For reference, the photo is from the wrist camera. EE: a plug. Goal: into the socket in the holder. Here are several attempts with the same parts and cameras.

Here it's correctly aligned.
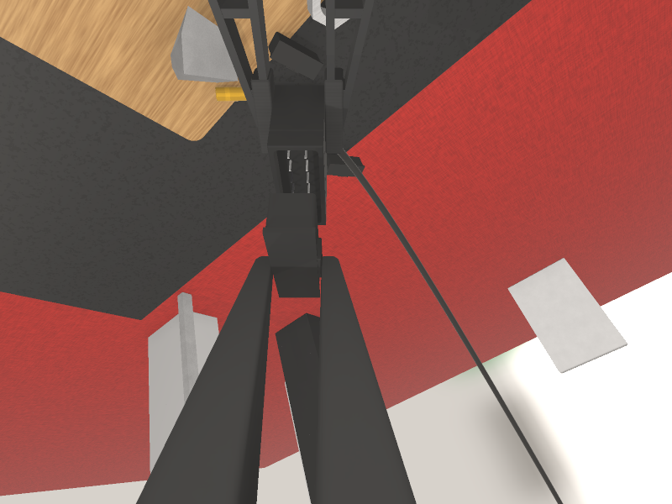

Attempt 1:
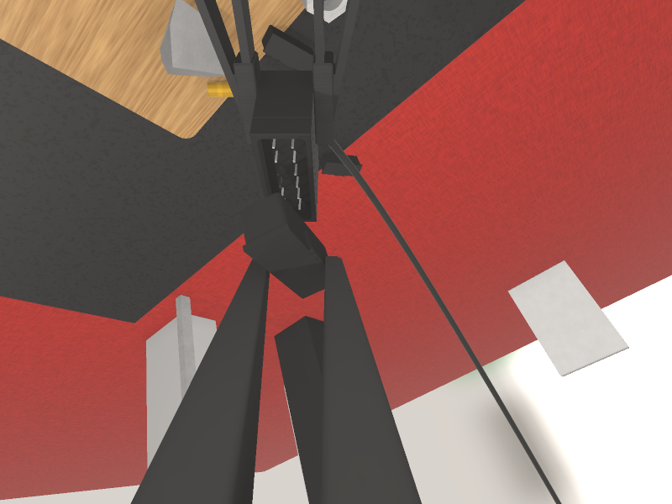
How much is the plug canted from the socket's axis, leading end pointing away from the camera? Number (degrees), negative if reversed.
2.7
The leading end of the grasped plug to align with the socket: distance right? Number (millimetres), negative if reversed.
-1
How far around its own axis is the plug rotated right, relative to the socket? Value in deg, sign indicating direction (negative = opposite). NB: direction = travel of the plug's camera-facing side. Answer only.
-21.3
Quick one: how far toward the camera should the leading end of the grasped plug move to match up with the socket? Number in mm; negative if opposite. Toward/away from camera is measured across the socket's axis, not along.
10
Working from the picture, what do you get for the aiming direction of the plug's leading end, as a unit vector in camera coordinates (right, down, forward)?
[-0.28, -0.80, 0.54]

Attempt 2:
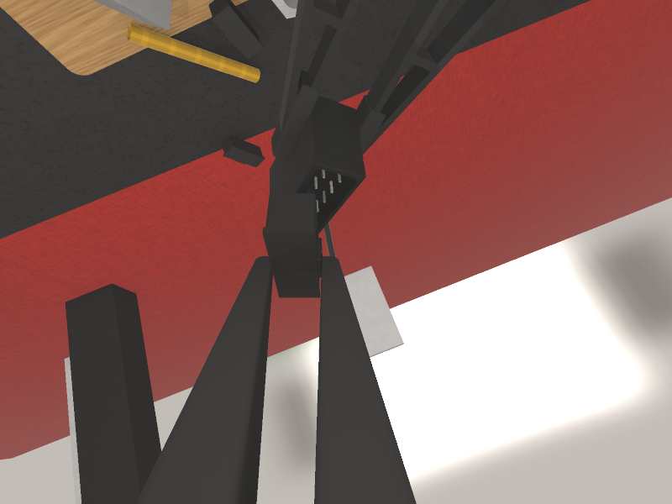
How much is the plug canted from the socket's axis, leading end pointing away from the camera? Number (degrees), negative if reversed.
3.2
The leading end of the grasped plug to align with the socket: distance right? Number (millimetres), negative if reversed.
6
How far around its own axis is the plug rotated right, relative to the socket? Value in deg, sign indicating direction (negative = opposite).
-27.0
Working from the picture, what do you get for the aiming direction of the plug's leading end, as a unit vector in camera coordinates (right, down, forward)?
[0.00, -0.84, 0.55]

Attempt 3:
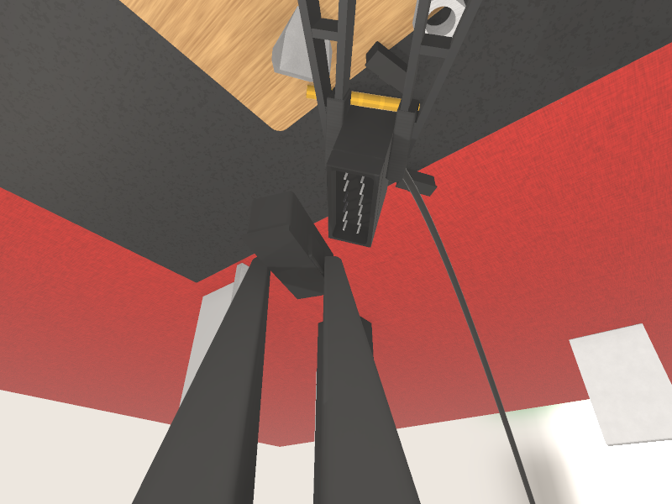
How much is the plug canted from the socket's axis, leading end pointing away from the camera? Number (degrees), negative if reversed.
4.1
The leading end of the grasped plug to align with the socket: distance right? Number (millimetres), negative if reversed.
16
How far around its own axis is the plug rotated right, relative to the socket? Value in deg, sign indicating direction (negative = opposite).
-18.9
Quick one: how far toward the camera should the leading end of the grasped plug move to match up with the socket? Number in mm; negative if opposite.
-2
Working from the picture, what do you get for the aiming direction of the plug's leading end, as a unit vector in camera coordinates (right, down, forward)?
[0.00, -0.84, 0.55]

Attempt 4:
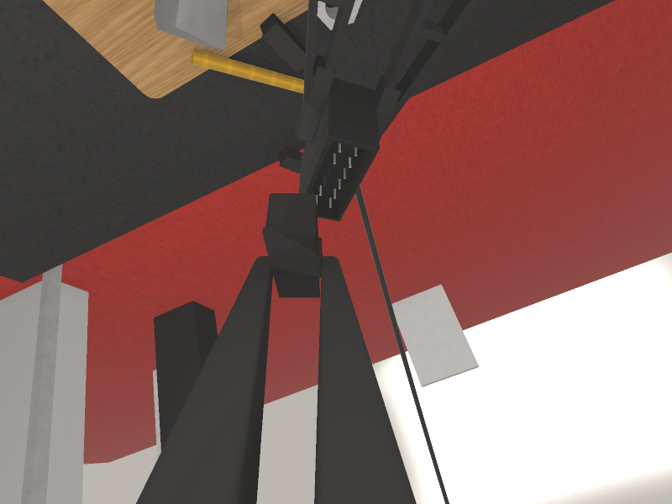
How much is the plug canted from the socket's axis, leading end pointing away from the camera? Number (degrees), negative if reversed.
0.0
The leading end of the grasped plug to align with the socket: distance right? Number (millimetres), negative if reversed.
13
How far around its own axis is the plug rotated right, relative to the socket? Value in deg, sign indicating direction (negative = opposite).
-18.2
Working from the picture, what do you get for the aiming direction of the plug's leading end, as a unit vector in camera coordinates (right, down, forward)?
[0.00, -0.84, 0.55]
